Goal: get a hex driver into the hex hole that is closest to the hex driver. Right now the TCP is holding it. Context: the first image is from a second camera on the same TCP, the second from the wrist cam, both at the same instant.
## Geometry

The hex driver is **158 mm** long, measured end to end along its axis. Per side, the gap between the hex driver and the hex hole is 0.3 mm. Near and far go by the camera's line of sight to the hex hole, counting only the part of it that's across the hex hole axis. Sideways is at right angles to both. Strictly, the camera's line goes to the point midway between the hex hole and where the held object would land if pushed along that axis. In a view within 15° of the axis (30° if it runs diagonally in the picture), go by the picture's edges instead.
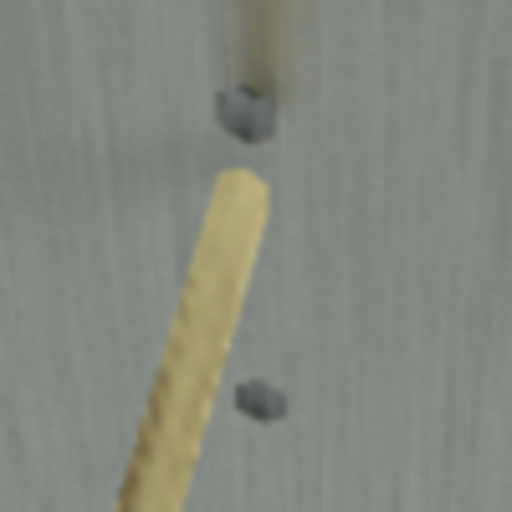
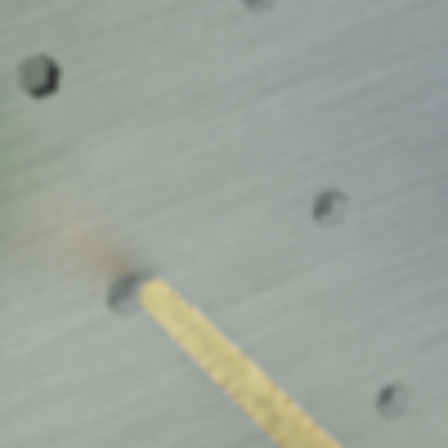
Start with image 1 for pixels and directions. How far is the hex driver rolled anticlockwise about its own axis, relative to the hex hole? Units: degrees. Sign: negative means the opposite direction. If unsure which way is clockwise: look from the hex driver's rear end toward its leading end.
0
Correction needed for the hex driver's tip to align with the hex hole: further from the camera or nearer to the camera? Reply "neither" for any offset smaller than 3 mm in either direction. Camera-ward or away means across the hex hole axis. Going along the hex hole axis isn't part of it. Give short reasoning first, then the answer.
Image 1: leading end at [244, 189], hex hole at [246, 116]
Image 2: leading end at [155, 295], hex hole at [127, 296]
Let g be the gap along the axis, d the offset away from image 1's camera, and s the offset to the right in image 1
s ≈ 0.7 mm
In image 1 it looks 4.3 mm out along the axis: 0.64 g + 0.77 d = 4.3
In image 2 it looks -2.0 mm across the axis (down is positive): -0.79 d - 0.61 s = -2.0
Solving: g = 4.3 mm, d = 2.0 mm
Final answer: neither
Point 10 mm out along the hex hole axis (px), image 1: [227, 222]
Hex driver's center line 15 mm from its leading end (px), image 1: [196, 349]
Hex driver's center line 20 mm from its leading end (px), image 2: [222, 361]
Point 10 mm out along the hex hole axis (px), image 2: [154, 319]
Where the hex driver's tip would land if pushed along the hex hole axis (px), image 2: [143, 285]
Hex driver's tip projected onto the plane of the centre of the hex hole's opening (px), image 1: [252, 144]
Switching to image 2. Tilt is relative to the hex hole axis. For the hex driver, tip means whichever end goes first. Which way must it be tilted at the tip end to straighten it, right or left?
right
